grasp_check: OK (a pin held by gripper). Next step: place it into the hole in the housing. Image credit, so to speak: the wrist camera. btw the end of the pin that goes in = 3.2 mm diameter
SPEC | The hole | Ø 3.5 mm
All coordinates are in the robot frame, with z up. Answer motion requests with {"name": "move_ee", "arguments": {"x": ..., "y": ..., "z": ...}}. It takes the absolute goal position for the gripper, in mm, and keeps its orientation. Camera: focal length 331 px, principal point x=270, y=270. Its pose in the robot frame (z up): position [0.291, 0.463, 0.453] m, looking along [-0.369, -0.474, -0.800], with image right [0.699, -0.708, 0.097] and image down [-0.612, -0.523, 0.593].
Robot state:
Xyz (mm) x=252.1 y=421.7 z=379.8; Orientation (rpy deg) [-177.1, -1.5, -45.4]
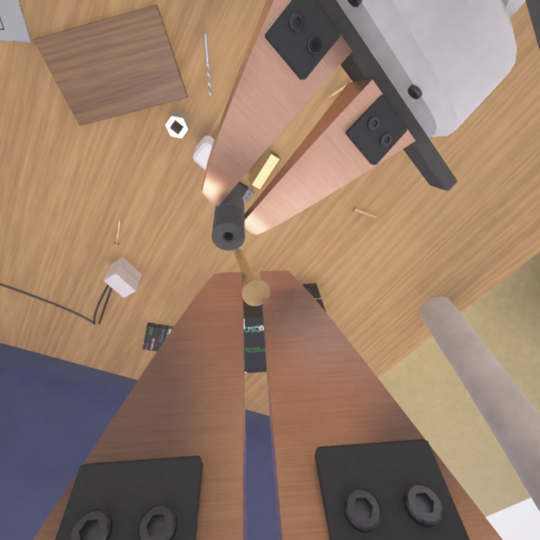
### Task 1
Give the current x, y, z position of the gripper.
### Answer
x=252.1 y=421.7 z=379.8
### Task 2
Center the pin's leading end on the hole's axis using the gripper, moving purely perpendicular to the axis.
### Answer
{"name": "move_ee", "arguments": {"x": 252.5, "y": 425.8, "z": 379.8}}
